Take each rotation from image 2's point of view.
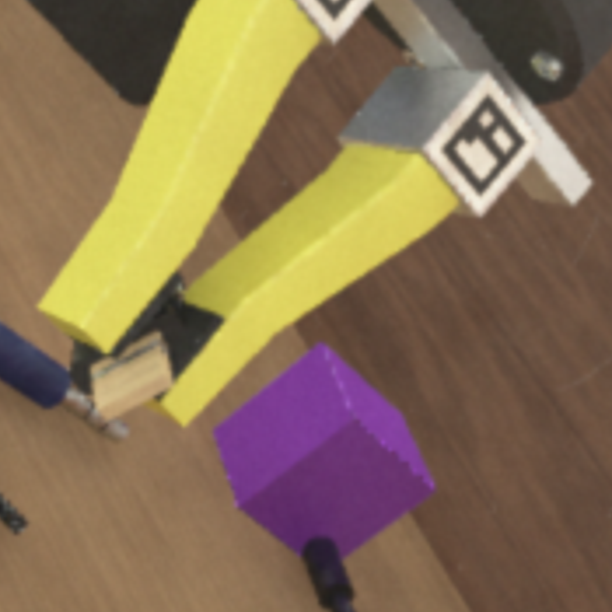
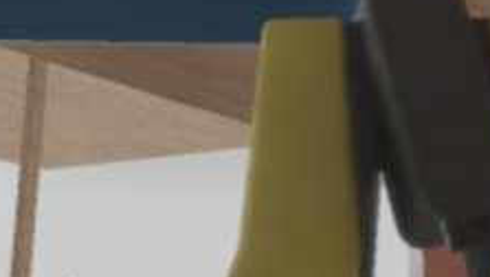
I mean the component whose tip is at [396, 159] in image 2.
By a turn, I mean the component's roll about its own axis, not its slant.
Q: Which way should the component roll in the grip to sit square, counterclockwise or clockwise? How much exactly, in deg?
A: 12° clockwise
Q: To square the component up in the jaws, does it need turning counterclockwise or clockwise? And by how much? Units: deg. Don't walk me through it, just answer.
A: 12° clockwise
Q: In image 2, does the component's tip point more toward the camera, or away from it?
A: Away
